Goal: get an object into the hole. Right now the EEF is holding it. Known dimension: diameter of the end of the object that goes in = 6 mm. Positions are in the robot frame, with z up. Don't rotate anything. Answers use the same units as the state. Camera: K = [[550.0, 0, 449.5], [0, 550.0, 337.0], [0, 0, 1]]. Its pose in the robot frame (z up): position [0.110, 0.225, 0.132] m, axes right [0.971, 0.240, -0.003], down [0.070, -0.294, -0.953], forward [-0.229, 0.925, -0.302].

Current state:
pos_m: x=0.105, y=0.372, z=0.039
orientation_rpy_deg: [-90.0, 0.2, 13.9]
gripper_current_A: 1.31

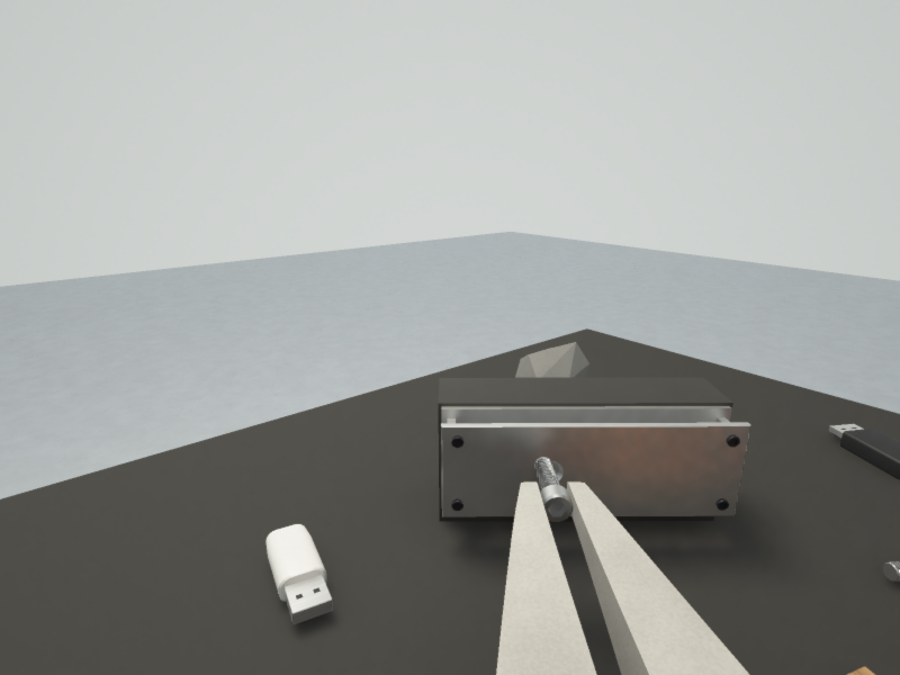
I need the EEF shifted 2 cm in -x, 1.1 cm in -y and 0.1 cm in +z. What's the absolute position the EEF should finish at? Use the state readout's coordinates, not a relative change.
x=0.085, y=0.361, z=0.040
